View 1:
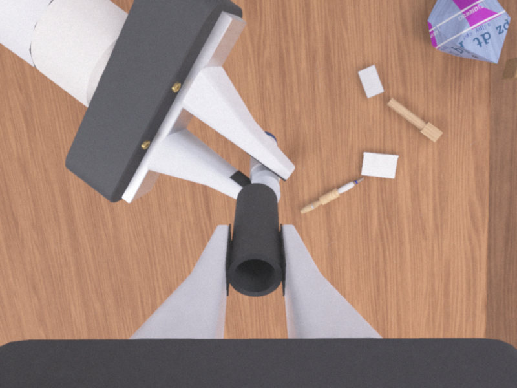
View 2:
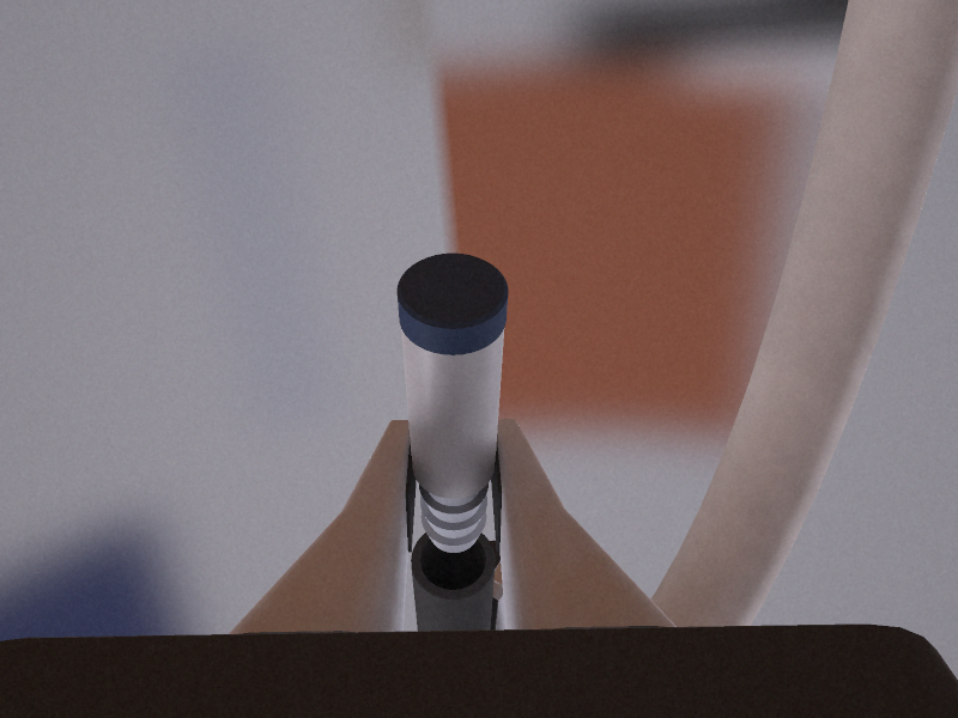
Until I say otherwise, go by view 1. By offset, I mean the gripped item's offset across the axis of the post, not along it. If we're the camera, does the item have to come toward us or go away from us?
away from us
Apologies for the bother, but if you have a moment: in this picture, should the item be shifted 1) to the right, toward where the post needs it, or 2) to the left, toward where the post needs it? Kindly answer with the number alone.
1
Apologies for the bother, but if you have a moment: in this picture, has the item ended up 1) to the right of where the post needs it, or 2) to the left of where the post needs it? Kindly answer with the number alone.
2
